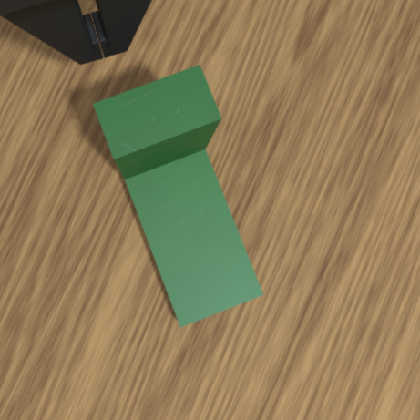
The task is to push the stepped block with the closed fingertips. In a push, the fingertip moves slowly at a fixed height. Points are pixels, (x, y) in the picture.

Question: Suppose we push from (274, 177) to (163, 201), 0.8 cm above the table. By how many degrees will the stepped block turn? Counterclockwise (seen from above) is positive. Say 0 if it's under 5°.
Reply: -31
